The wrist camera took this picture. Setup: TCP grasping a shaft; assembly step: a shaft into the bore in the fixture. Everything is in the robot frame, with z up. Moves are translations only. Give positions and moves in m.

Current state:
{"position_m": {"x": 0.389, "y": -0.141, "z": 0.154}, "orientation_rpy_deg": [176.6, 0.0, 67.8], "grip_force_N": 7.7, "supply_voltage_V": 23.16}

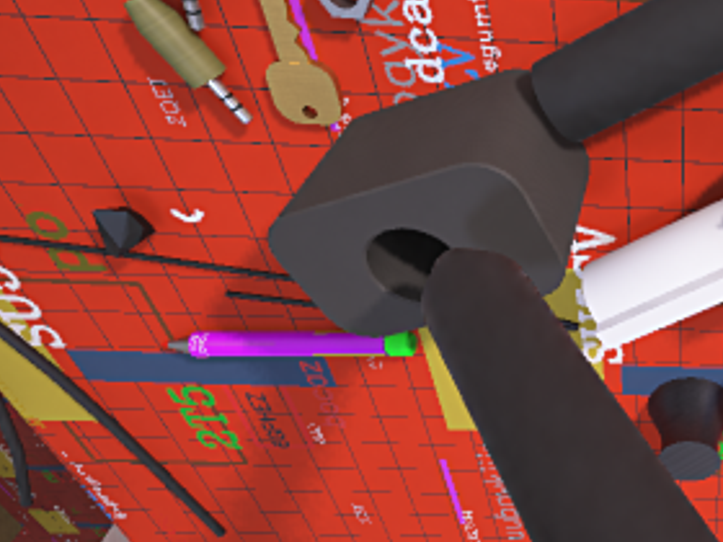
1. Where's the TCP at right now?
{"x": 0.389, "y": -0.141, "z": 0.154}
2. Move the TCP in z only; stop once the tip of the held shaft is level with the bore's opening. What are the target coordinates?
{"x": 0.389, "y": -0.141, "z": 0.139}
